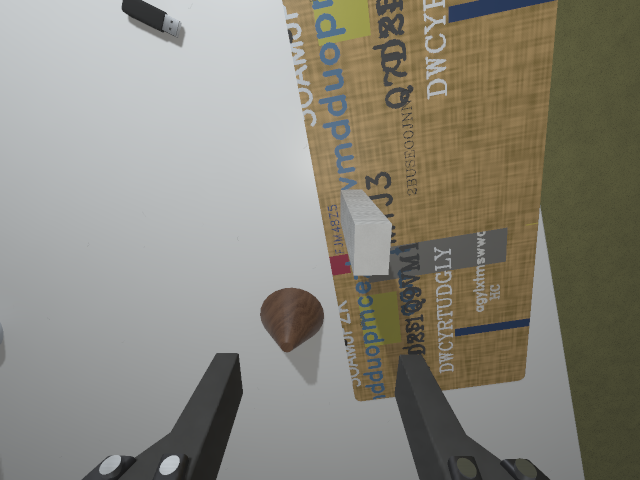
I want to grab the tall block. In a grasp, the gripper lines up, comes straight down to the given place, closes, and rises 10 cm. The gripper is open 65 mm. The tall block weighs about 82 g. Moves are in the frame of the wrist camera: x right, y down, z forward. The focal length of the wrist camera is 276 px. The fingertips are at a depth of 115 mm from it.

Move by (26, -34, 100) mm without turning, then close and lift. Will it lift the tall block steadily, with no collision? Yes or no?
No

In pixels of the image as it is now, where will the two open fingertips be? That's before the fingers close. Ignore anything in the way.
(310, 268) and (393, 268)

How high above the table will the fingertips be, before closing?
86 mm
